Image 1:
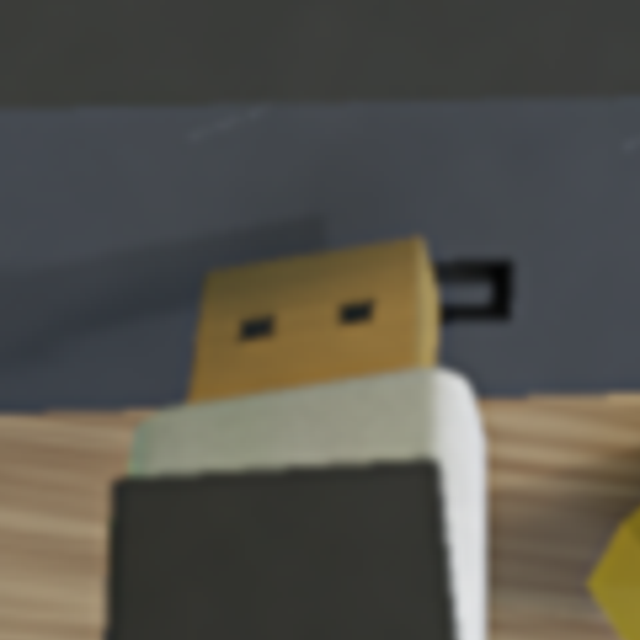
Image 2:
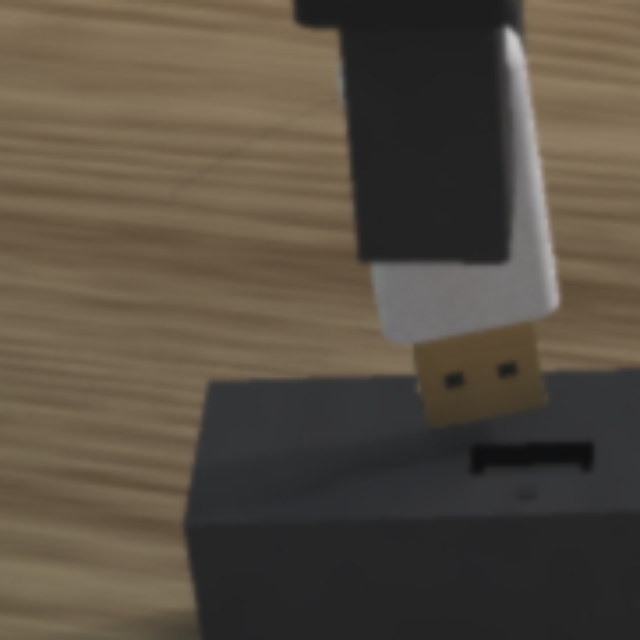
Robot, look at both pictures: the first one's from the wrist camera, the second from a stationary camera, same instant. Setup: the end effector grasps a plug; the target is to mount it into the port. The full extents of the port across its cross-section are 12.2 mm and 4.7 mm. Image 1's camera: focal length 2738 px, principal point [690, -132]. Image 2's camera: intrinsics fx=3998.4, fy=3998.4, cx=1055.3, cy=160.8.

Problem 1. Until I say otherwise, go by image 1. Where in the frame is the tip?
[321, 283]
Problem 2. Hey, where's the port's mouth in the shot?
[405, 293]
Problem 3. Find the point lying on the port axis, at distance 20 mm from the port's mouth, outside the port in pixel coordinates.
[414, 555]
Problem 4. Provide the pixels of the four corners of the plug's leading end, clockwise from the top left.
[203, 269], [421, 233], [438, 296], [223, 331]
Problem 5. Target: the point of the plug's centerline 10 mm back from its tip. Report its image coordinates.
[312, 409]
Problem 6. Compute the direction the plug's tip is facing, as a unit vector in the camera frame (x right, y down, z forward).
[-0.06, -0.52, 0.85]
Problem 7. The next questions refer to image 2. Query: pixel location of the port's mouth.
[531, 458]
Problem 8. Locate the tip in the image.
[484, 405]
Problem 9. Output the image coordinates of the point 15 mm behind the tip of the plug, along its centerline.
[465, 287]
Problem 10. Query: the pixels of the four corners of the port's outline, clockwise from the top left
[471, 444], [594, 440], [592, 472], [468, 475]
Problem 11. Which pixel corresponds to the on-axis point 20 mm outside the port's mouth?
[517, 302]
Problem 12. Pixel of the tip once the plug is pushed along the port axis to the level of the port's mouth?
[487, 433]
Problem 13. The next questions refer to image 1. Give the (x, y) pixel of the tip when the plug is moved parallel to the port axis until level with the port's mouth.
[321, 240]
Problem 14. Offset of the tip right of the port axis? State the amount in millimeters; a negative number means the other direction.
-4.6
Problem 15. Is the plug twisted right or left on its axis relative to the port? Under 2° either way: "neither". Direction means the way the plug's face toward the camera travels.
Left
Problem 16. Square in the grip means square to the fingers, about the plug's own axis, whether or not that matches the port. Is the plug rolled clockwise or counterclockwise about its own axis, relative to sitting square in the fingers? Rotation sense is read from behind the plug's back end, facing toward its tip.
Counterclockwise
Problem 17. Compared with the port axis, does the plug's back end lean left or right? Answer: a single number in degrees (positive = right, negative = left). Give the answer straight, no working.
-3
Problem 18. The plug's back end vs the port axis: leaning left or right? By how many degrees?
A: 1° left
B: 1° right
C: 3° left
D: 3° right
C
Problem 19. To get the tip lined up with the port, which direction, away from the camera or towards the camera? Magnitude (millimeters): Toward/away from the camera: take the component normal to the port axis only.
Away, 4.1 mm
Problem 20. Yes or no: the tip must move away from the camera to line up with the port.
Yes
